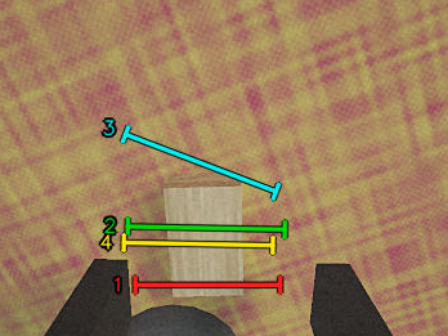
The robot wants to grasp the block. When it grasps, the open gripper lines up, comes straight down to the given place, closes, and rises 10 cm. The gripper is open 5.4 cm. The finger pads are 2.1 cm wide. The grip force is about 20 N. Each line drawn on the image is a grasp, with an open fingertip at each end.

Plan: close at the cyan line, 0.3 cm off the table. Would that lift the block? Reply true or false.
false
